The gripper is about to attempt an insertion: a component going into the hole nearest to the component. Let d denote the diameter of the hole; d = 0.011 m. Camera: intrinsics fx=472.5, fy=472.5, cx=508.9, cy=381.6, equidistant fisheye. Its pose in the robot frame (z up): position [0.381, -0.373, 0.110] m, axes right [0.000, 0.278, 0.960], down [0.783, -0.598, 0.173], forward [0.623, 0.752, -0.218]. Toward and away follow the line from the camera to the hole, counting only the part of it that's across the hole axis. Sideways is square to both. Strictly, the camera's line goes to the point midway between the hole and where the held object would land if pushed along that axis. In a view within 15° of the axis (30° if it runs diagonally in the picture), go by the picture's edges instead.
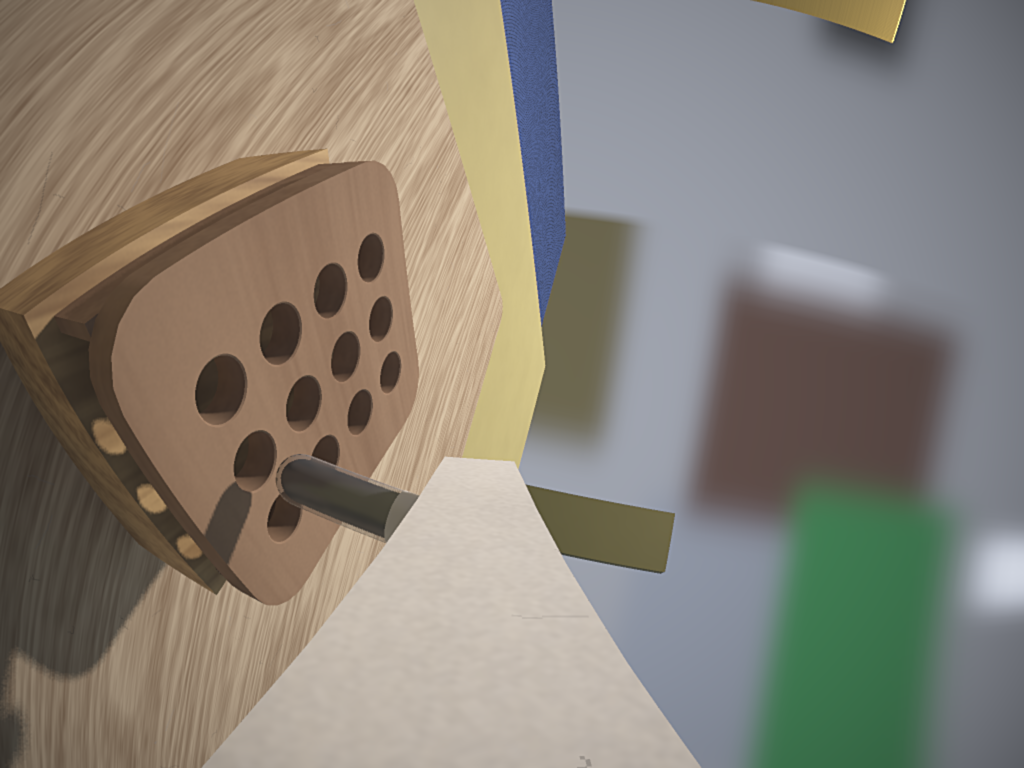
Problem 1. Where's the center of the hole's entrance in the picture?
[256, 462]
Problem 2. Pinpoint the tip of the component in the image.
[281, 471]
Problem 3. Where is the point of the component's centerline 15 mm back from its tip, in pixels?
[355, 502]
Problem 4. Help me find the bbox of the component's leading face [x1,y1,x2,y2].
[274, 460, 288, 482]
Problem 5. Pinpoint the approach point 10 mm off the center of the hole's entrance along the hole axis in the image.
[298, 477]
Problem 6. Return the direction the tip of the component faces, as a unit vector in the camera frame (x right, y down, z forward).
[-0.95, -0.25, 0.16]
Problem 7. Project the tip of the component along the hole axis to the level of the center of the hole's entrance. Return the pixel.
[256, 462]
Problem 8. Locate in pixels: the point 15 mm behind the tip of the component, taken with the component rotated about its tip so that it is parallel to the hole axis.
[354, 496]
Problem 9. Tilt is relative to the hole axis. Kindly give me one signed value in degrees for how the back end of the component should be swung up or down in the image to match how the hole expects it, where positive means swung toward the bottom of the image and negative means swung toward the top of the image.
-3.1°
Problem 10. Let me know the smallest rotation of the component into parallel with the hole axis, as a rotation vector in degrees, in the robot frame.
[0, -5, 0]
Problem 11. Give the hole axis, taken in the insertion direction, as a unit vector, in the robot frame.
[0.00, 0.00, -1.00]
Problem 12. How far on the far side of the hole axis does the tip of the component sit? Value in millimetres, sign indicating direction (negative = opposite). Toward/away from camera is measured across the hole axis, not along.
0.0
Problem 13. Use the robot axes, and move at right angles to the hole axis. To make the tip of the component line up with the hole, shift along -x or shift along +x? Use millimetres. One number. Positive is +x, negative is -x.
0.0
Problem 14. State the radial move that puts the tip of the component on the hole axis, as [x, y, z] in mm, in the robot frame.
[0.0, 0.1, 0.0]
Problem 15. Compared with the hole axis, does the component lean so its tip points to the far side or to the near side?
near side
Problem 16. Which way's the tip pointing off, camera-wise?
Toward the camera.
